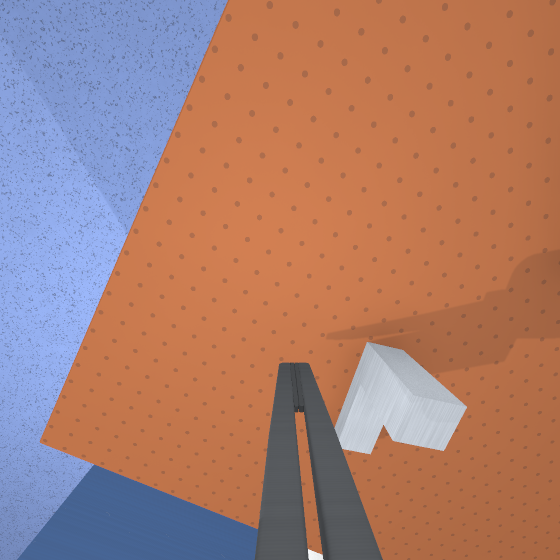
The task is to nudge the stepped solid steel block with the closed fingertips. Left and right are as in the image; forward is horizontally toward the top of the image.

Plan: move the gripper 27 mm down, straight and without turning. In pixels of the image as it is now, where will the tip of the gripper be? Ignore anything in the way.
(290, 341)

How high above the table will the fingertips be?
-7 mm

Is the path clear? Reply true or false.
false
